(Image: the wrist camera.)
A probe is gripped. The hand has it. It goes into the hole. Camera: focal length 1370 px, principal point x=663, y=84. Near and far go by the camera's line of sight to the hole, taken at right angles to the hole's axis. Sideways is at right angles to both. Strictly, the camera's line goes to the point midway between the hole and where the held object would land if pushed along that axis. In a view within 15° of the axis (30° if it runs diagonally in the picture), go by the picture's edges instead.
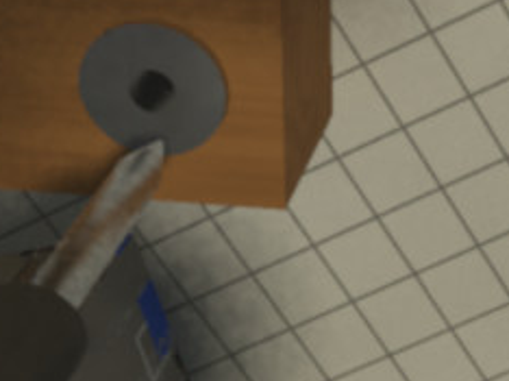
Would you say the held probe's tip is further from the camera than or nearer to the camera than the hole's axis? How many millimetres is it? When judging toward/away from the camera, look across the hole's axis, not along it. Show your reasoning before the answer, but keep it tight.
Tip at x=160, y=143, hole at x=152, y=91
Gap along the axis ≈ 2.3 mm
Pushed straight in, it lands at x=167, y=134
Its miss has a component of 27.1 px further from the camera
Scale that way ≈ 8.16 px/mm
Offset = 27.1 / 8.16 = 3.3 mm
Final answer: Further, 3.3 mm
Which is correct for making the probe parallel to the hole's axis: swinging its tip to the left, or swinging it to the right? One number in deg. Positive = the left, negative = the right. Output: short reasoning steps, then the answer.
Tip at x=160, y=143
30 mm back along its center line: x=50, y=301
If it were straight, that would be at x=46, y=298
The difference has a component of 4.0 px to the right
At about 12.02 px/mm, that's 4.0 / 12.02 = 0.3 mm
Its rear end leans asin(0.3 / 30) = 1° that way, so its tip points to the left
Final answer: -1
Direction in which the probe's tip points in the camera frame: [-0.02, -0.42, 0.91]
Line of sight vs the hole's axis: 31°
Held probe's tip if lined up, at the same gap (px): x=145, y=100
